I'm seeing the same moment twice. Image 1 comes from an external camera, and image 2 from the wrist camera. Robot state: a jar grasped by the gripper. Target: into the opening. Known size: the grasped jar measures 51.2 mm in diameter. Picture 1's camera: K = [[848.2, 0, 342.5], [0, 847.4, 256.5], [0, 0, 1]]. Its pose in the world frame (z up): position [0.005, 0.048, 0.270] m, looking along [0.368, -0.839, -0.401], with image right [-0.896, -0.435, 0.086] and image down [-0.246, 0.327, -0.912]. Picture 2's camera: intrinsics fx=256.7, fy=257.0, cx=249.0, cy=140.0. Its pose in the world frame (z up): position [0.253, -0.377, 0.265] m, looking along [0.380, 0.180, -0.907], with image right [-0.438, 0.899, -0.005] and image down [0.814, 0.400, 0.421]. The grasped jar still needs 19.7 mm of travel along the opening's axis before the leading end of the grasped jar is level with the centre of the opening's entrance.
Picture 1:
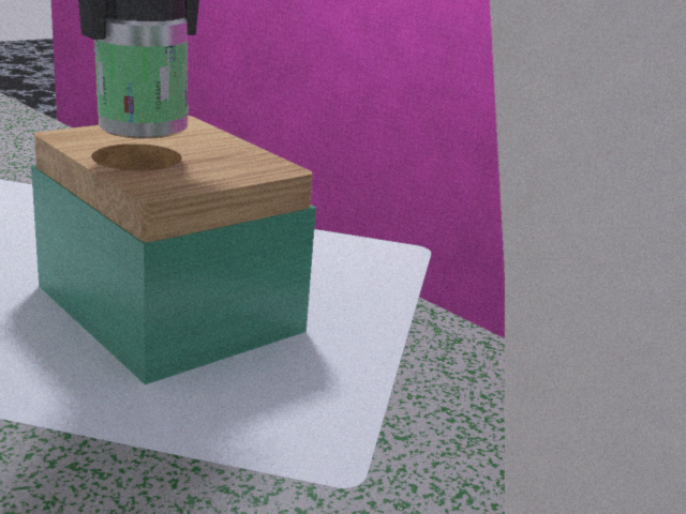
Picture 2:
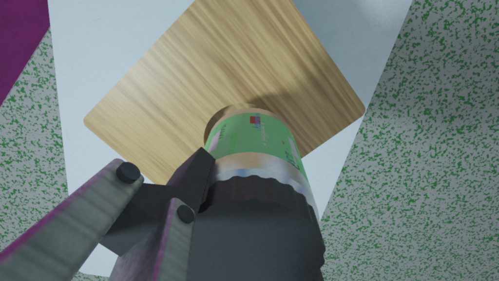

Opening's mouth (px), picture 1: (137,156)
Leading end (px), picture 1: (143,127)
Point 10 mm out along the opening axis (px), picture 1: (136,140)
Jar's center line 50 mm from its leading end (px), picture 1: (141,42)
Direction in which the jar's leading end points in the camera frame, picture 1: [-0.07, 0.92, 0.40]
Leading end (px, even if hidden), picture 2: (250,147)
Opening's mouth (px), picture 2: (243,141)
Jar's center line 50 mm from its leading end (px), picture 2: (250,203)
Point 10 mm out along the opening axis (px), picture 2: (243,148)
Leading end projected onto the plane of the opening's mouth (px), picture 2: (250,134)
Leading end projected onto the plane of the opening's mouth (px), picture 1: (144,159)

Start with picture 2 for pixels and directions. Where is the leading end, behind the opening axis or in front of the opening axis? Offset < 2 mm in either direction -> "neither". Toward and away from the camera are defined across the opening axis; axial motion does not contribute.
In front

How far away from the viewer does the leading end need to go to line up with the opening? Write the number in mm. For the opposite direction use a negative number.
5

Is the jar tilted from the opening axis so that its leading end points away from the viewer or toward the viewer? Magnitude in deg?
Toward, 1°

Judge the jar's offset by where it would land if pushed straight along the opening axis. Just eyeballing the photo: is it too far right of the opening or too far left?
It's too far right.

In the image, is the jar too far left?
No

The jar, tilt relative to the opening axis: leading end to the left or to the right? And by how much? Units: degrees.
0°

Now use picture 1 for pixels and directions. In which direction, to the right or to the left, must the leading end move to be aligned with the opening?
Left

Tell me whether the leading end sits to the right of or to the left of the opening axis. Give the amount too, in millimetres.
Right, 4 mm
